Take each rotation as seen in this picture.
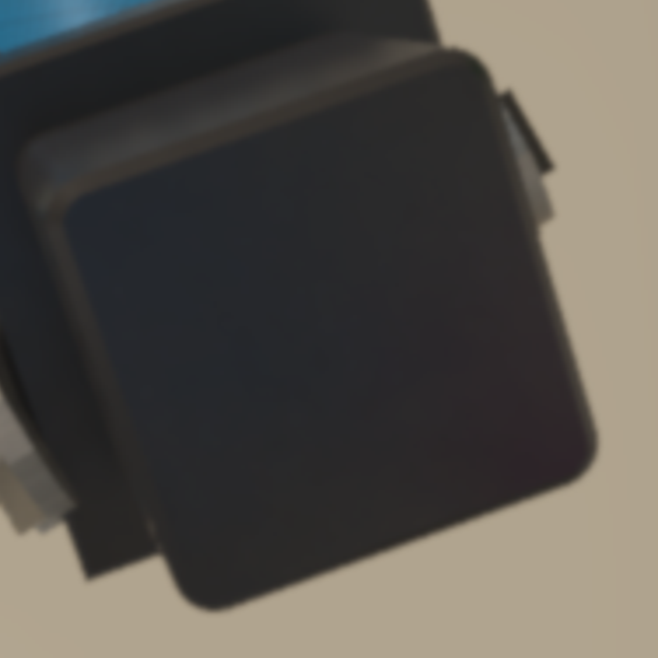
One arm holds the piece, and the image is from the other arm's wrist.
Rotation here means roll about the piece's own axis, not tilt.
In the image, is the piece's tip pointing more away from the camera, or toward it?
toward

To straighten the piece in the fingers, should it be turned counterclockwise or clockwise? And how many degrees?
counterclockwise, 12 degrees

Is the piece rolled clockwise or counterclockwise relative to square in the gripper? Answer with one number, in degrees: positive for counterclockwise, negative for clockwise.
-12
